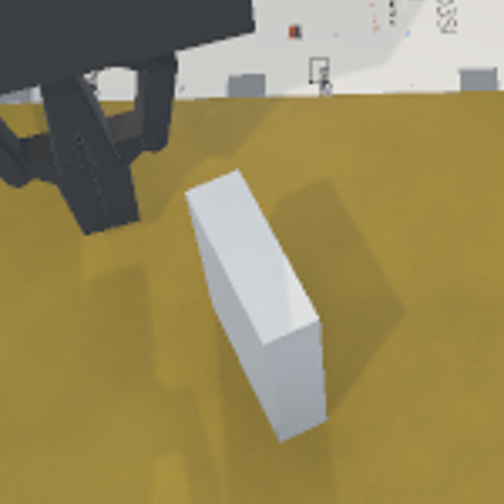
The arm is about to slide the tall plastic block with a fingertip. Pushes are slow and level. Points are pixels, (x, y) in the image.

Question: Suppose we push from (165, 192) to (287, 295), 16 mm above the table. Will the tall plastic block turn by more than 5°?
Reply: Yes.
